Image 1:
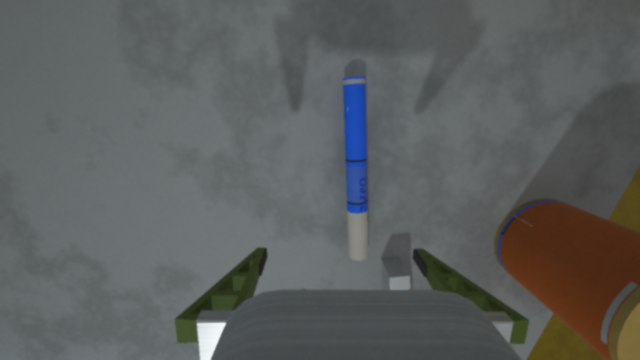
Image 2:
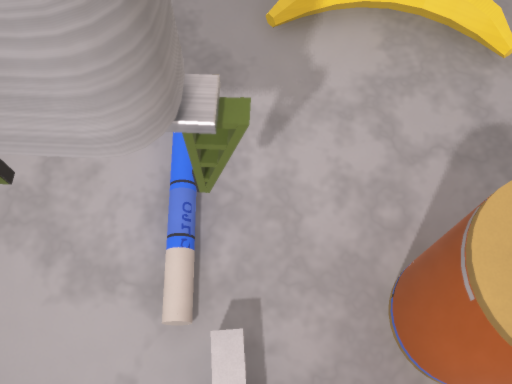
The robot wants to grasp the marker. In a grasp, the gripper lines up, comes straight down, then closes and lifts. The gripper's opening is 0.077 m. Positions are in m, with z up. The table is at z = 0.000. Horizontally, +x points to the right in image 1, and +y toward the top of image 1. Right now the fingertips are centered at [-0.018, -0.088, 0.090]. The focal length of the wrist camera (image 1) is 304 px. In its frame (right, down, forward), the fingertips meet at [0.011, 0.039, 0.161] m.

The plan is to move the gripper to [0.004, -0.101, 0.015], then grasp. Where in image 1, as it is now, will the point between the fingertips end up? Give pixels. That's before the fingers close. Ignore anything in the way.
[359, 223]

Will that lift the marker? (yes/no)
no

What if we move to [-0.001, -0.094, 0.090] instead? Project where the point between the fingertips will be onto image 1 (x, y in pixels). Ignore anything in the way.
[371, 264]
